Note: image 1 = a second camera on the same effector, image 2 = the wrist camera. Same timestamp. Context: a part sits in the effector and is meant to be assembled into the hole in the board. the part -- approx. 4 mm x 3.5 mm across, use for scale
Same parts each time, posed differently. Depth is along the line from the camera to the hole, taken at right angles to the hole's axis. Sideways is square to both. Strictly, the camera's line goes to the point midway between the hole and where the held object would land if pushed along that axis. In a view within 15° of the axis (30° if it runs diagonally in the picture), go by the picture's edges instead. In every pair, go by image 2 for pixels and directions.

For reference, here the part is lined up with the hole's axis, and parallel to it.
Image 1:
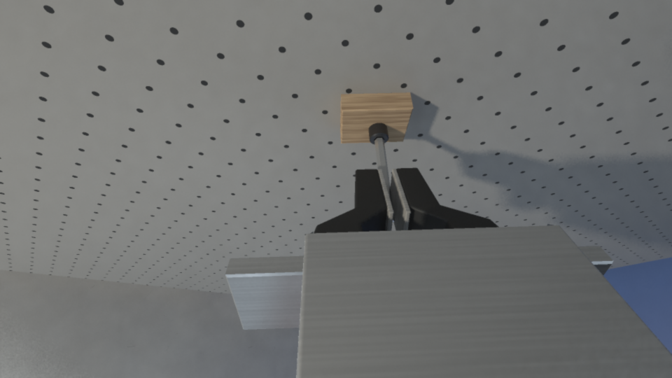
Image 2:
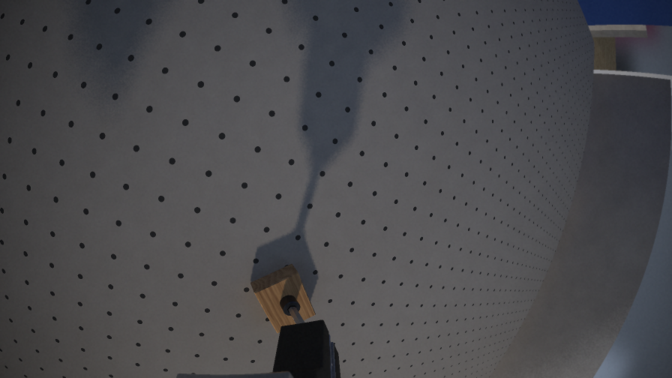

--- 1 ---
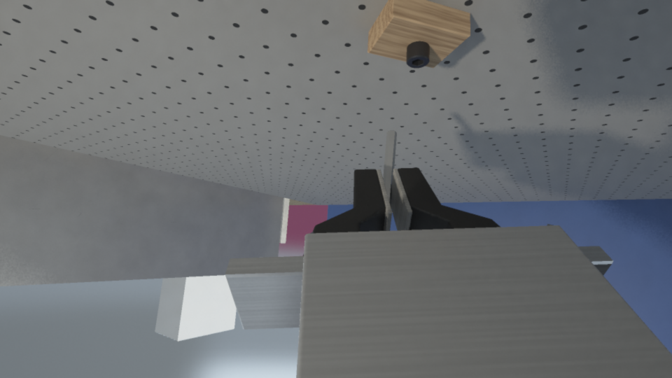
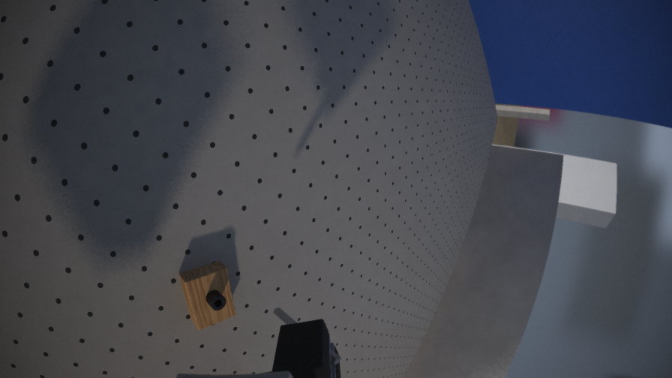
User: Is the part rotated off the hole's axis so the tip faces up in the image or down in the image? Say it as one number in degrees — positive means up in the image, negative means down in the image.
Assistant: +3
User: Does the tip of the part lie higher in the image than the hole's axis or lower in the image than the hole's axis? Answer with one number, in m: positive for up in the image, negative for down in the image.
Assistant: +0.0157
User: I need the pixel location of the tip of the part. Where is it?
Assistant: x=276, y=310
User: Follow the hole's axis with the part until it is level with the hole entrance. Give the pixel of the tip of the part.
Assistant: x=251, y=290
